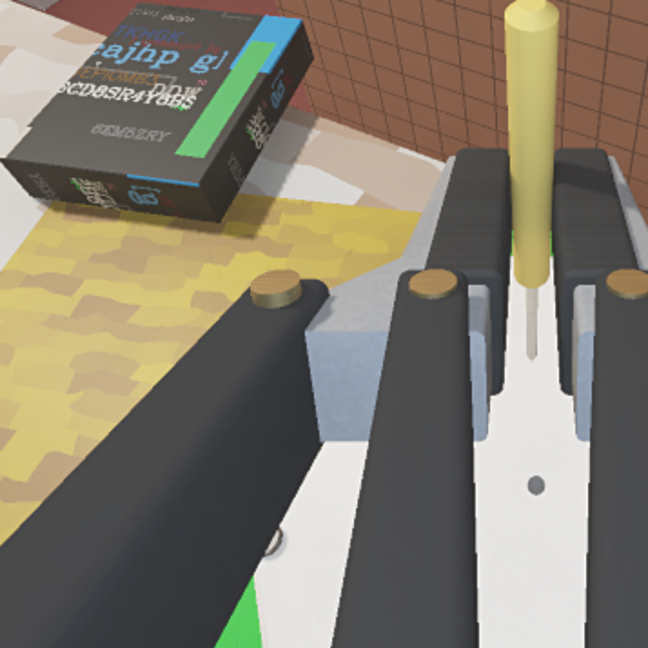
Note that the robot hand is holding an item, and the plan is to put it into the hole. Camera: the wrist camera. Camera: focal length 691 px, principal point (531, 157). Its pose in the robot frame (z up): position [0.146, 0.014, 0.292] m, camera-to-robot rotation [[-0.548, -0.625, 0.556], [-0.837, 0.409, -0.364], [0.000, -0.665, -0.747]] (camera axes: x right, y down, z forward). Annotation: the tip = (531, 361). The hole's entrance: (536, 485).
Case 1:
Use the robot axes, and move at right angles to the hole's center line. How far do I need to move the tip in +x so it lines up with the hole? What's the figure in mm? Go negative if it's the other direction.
-14

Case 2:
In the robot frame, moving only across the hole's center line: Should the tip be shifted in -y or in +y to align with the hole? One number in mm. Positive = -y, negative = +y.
-8

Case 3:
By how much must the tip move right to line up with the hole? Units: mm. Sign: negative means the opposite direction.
1

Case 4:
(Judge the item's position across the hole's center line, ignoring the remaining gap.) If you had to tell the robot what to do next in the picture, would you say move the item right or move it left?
I'd say move it right.

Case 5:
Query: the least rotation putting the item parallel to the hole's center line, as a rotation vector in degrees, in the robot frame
[0, 0, 0]

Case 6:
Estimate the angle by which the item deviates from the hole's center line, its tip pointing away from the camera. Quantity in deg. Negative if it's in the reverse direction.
0

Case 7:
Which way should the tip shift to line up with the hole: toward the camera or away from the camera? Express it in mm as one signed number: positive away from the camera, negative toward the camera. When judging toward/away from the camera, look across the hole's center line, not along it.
-16

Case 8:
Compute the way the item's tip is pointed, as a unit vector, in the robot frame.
[0.00, 0.00, -1.00]

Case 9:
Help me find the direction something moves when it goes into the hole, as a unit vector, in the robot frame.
[0.00, 0.00, -1.00]
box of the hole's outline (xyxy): [527, 475, 545, 495]
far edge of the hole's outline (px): (536, 475)
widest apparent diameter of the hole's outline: 20 px
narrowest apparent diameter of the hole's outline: 18 px
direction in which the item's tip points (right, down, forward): [0.00, 0.67, 0.75]
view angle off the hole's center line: 16°
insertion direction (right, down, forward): [0.00, 0.66, 0.75]
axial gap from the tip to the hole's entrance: 28 mm
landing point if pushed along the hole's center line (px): (531, 412)
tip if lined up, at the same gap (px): (536, 441)
